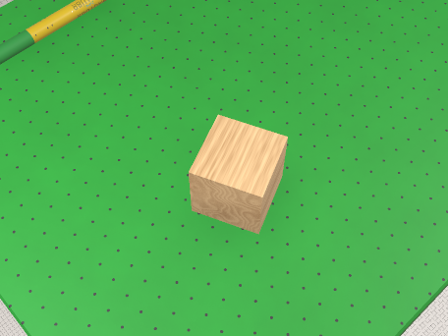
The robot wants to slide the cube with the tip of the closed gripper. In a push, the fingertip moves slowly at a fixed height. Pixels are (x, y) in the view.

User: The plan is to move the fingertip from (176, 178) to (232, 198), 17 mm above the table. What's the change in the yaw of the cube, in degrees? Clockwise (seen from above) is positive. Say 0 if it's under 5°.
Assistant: -41
